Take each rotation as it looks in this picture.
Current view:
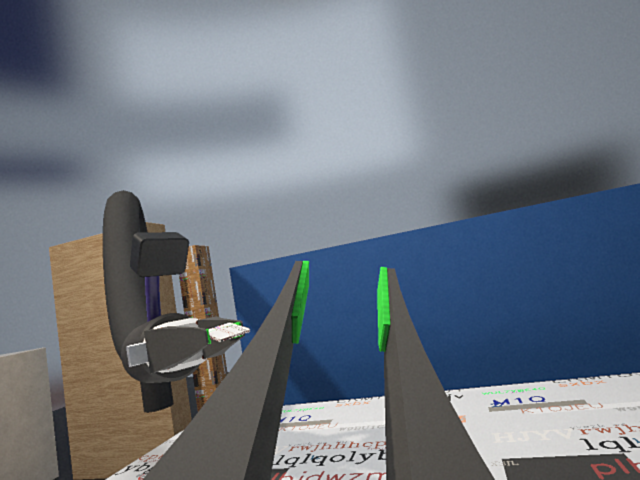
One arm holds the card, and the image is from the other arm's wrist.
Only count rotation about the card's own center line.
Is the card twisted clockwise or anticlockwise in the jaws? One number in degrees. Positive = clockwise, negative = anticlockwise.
-5.4
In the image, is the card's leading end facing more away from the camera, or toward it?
Toward
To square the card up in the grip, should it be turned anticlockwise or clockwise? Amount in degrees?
Clockwise, 5.4°
